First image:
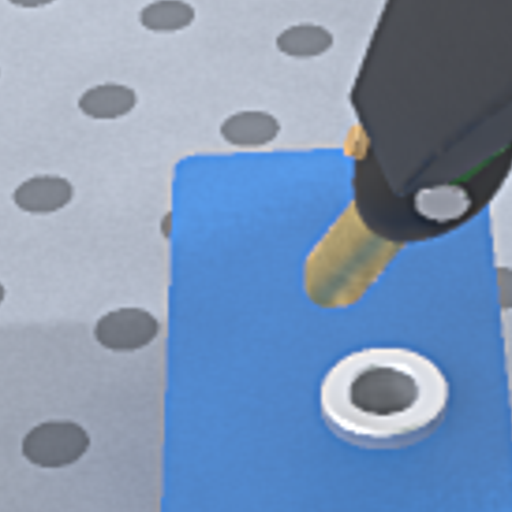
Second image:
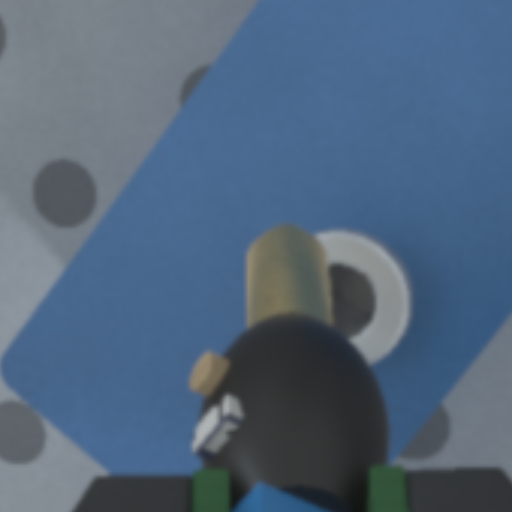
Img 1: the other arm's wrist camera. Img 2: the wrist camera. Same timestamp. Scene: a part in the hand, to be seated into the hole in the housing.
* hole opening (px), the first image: [383, 388]
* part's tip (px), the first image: [322, 291]
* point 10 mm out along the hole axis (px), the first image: [380, 319]
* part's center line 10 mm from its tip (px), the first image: [365, 239]
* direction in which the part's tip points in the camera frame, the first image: [-0.46, 0.45, 0.77]
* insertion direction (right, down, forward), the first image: [0.03, 0.67, 0.74]
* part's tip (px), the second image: [286, 242]
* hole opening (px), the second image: [336, 302]
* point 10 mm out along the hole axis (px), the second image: [309, 322]
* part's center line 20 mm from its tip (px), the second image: [292, 386]
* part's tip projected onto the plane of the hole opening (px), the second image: [315, 227]
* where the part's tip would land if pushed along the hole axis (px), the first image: [327, 362]
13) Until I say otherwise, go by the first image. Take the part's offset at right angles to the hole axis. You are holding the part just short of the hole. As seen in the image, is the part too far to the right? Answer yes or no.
No
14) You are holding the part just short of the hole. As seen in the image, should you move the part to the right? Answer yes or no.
Yes
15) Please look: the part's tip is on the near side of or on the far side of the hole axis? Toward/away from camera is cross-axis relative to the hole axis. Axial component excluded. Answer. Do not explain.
far side
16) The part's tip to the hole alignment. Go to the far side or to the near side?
near side
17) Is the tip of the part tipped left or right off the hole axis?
left
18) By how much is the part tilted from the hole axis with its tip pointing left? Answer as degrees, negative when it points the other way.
28
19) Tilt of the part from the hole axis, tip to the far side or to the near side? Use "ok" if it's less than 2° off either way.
far side
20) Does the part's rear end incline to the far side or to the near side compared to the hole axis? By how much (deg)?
14° to the near side
